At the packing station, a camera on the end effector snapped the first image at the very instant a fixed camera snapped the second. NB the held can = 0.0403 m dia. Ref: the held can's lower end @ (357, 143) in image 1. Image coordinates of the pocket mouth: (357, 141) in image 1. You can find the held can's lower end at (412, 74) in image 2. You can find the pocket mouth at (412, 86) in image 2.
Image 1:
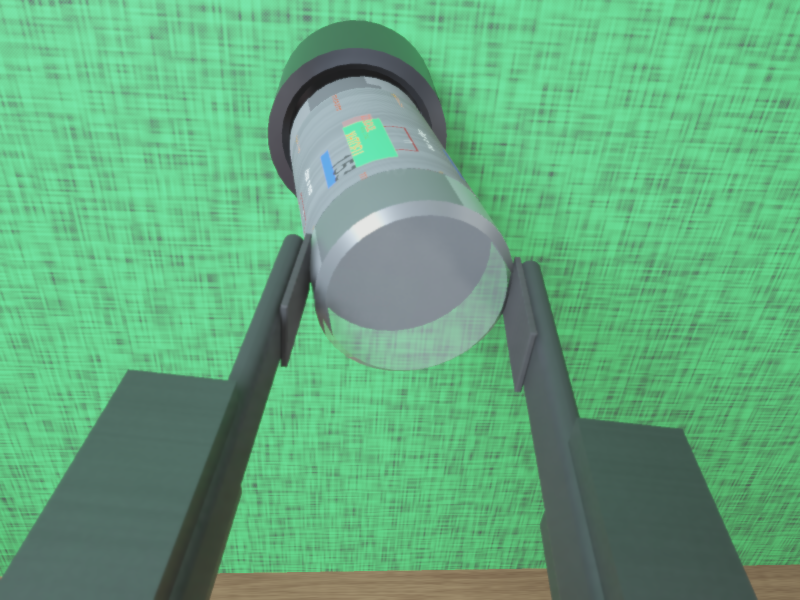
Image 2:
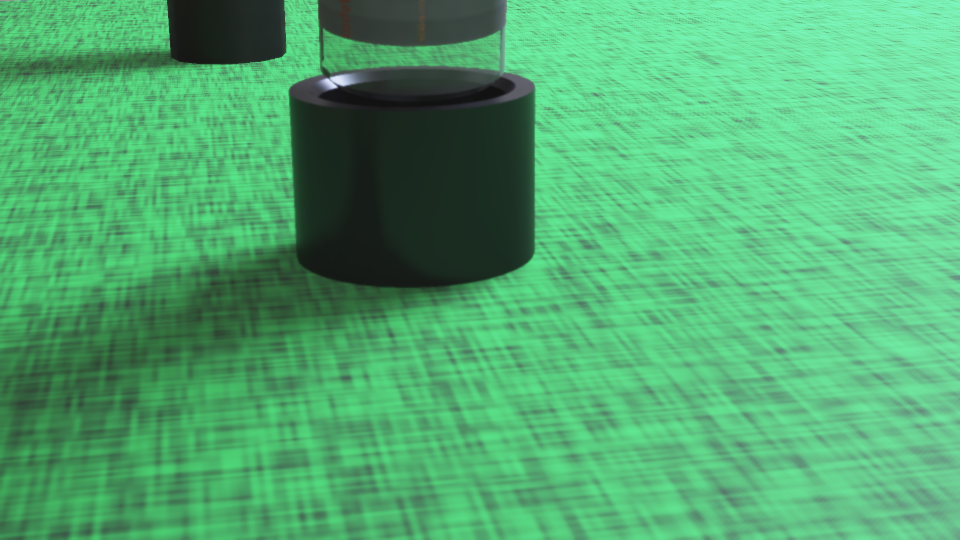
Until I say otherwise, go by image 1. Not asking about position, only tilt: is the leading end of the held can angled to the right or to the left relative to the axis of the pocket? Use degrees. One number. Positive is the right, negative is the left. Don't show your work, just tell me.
-8
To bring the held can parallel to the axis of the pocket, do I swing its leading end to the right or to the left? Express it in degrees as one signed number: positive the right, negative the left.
8
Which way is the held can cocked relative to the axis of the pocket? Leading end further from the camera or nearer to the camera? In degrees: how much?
0 degrees
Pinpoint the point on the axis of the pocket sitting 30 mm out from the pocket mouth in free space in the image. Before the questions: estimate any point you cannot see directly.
(358, 181)
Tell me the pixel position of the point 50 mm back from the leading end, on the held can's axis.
(388, 220)
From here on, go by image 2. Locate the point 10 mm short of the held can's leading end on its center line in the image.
(412, 30)
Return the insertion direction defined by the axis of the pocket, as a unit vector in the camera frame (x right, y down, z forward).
[0.01, 0.95, 0.30]
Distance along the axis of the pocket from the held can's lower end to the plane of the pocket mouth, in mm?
2.6 mm
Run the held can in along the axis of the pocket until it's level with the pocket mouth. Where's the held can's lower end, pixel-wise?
(413, 86)
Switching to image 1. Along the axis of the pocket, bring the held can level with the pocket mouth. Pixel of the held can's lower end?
(357, 140)
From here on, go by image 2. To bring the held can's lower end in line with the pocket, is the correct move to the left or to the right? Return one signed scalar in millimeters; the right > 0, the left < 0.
-0.2
